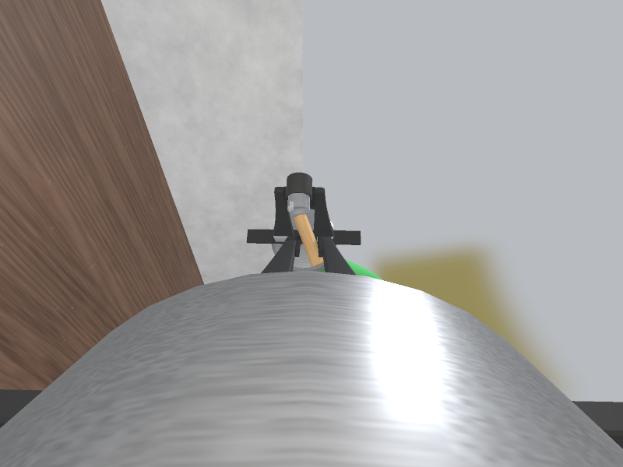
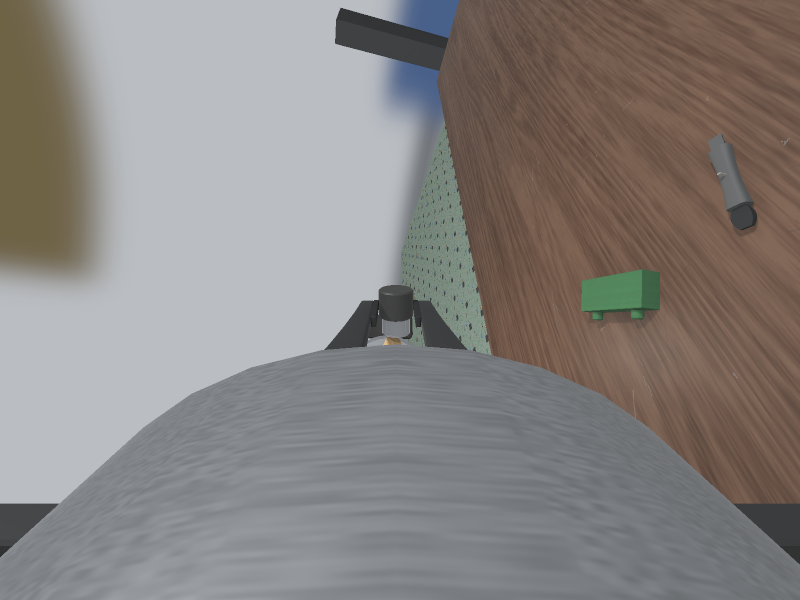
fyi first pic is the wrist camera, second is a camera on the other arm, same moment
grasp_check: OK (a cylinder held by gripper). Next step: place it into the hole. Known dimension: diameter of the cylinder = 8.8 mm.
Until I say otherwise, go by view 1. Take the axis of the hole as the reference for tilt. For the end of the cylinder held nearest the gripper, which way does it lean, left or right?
right

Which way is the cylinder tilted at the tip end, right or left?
Left
